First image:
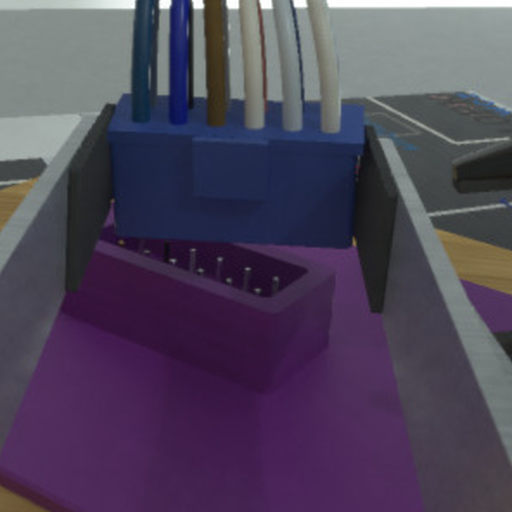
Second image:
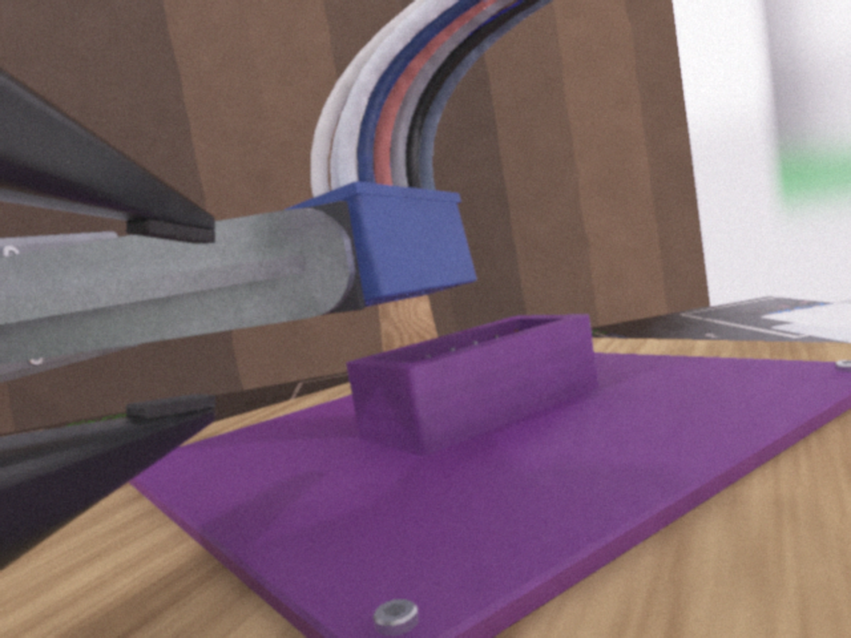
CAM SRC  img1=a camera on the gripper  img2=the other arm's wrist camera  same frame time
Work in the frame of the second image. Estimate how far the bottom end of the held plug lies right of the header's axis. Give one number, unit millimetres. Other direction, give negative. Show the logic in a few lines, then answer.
Bottom at (406, 296), header at (471, 337)
Gap along the axis ≈ 10.5 mm
Pushed straight in, it lands at (415, 349)
Its miss has a component of 57.1 px left
Scale that way ≈ 5.08 px/mm
Offset = 57.1 / 5.08 = 11.2 mm
=> -11.2
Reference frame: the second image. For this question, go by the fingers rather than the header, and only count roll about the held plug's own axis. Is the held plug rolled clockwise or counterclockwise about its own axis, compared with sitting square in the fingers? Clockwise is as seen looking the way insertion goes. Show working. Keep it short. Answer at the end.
Across its bottom, its midline runs from (375, 305) to (438, 287)
Square in the fingers, that would run from (374, 305) to (440, 286)
So it's rolled about 5° clockwise
=> clockwise
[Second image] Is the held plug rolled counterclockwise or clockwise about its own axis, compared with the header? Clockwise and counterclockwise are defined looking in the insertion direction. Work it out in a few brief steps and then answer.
Across its bottom, its midline runs from (375, 305) to (438, 287)
Matched to the header, that would run from (387, 302) to (427, 289)
So it's rolled about 27° counterclockwise
=> counterclockwise
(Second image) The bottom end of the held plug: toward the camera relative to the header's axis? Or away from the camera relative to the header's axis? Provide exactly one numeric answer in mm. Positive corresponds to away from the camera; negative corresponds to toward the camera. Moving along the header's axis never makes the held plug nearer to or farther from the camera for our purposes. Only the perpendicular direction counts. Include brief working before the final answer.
The second image: bottom at (406, 296), header at (471, 337)
The first image: bottom at (237, 221), header at (197, 252)
Let g be the gap along the axis, d the offset away from the second image's camera, and s the offset to the right in the second image
s ≈ -11.2 mm
In the second image it looks 9.9 mm out along the axis: 0.99 g + 0.15 d + 0.01 s = 9.9
In the first image it looks 6.5 mm across the axis (right is positive): -0.94 d - 0.33 s = 6.5
Solving: g = 10.6 mm, d = -3.0 mm
=> -3.0
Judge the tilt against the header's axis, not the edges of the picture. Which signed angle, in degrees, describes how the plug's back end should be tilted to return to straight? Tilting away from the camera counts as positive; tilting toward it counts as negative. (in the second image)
-6°
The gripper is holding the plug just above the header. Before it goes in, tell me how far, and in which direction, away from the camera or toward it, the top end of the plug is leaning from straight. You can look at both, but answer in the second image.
6 degrees, away from the camera
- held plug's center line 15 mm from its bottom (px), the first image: (237, 141)
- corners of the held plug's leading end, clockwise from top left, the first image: (132, 194), (354, 207), (352, 250), (113, 237)
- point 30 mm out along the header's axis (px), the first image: (207, 92)
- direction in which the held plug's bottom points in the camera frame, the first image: [-0.03, 0.90, 0.43]
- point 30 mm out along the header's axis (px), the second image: (447, 186)
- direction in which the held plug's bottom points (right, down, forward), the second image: [0.25, 0.97, 0.00]
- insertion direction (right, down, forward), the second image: [0.17, 0.98, 0.11]
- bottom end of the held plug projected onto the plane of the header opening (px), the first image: (233, 277)
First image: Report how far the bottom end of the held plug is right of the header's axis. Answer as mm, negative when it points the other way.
+6.6
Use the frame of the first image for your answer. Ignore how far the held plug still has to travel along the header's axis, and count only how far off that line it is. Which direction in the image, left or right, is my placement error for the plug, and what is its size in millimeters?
Right, 6.6 mm
